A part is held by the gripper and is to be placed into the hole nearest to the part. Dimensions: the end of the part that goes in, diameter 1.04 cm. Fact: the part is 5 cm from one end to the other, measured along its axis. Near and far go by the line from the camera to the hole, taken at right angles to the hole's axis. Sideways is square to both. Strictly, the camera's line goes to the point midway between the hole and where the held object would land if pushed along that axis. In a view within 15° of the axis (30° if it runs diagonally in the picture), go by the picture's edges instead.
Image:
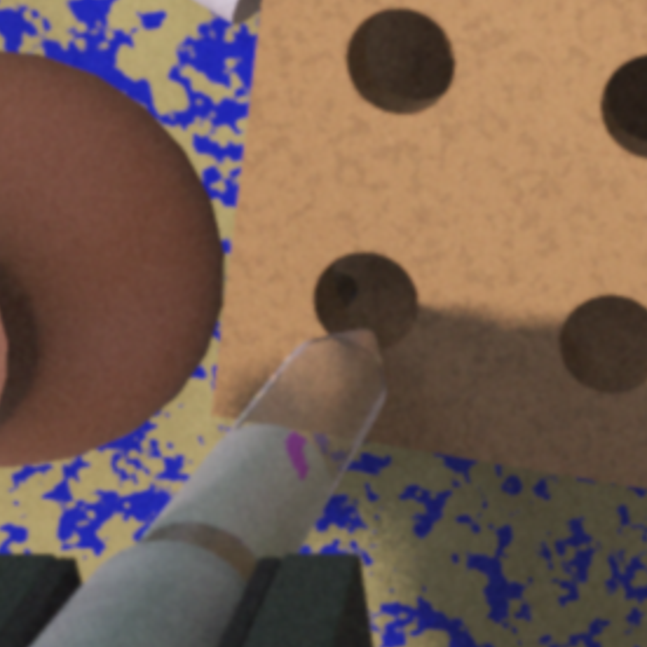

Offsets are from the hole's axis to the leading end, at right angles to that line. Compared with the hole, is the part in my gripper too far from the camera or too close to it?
It's too far from the camera.
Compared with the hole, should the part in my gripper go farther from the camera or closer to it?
It should go closer to the camera.
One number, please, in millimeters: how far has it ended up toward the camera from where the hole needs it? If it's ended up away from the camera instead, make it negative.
-3.0 mm
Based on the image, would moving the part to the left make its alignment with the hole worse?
No
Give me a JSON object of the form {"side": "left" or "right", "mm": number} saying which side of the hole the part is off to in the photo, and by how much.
{"side": "right", "mm": 2.2}
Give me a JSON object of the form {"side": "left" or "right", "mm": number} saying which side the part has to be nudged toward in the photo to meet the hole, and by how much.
{"side": "left", "mm": 2.2}
